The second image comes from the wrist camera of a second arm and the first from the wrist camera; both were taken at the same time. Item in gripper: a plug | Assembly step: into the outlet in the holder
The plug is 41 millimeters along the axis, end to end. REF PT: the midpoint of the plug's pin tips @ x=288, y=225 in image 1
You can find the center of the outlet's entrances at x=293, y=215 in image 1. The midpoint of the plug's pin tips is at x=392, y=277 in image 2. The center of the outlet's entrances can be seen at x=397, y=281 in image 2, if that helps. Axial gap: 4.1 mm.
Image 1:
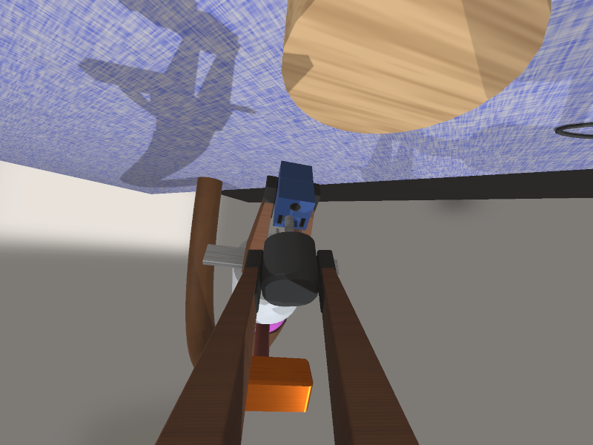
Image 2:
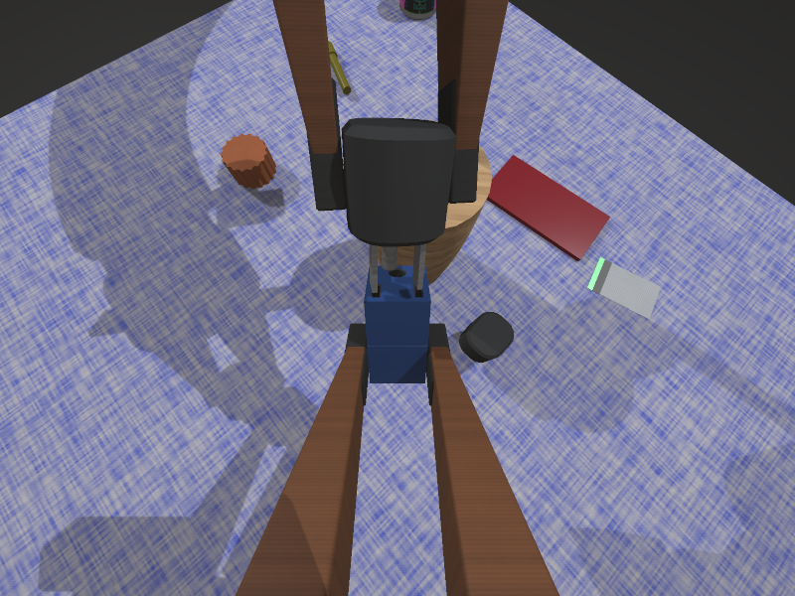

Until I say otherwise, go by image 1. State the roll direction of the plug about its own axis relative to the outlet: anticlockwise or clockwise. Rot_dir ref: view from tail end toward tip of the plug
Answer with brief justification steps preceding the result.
Across its tip, its midline runs from x=276, y=225 to x=301, y=225
Matched to the outlet, that would run from x=276, y=223 to x=301, y=226
So it's rolled about 10° anticlockwise
So: anticlockwise
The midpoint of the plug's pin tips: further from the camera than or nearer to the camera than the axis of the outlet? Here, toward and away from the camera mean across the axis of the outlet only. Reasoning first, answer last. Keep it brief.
Image 1: tip at x=288, y=225, outlet at x=293, y=215
Image 2: tip at x=392, y=277, outlet at x=397, y=281
Let g be the gap along the axis, d the offset away from image 1's camera, and s the offset to the right in image 1
s ≈ -2.2 mm
In image 1 it looks 5.6 mm out along the axis: 0.7 g + 0.71 d + 0.01 s = 5.6
In image 2 it looks 1.4 mm out along the axis: 0.86 g - 0.51 d + 0.09 s = 1.4
Solving: g = 4.1 mm, d = 3.8 mm
So: further
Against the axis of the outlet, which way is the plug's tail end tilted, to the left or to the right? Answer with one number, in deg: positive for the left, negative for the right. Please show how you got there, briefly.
Tip at x=288, y=225
30 mm back along its center line: x=290, y=272
If it were straight, that would be at x=287, y=272
The difference has a component of 2.2 px to the right
At about 2.16 px/mm, that's 2.2 / 2.16 = 1.0 mm
Its tail end leans asin(1.0 / 30) = 2° that way, so its tip points to the left
So: -2
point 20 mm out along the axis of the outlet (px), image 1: x=292, y=243
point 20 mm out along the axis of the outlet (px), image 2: x=397, y=221
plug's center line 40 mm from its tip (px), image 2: x=396, y=126
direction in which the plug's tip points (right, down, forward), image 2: [-0.03, 0.83, 0.56]
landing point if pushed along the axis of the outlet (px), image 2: x=392, y=289
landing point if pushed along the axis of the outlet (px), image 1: x=289, y=219
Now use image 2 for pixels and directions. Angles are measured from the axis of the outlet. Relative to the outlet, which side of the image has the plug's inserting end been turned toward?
Left
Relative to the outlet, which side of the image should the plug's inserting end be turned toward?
Right
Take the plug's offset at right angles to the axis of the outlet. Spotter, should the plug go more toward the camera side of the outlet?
No
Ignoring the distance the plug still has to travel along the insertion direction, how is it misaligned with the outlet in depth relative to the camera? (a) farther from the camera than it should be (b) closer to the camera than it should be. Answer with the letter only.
b
